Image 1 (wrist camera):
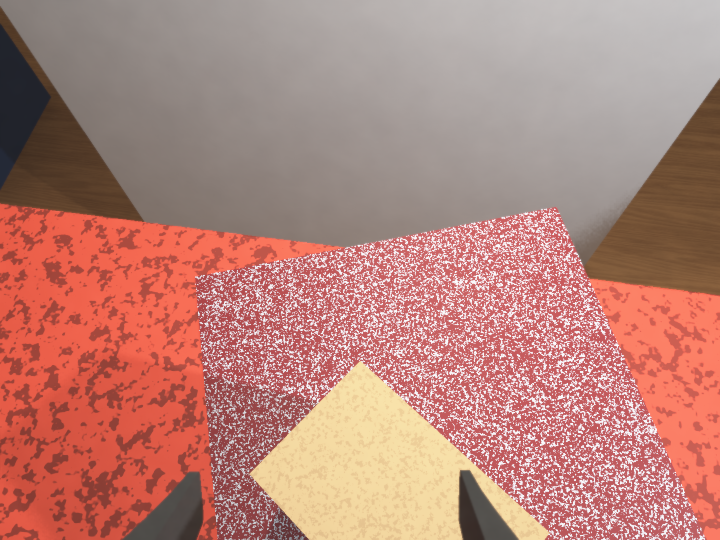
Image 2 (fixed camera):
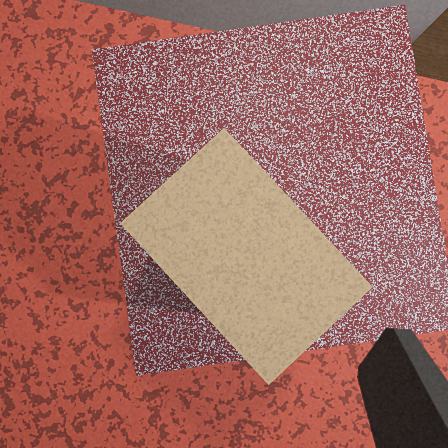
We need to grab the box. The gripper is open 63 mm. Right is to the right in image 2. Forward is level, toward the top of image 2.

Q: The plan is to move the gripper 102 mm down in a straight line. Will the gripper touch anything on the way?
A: Yes
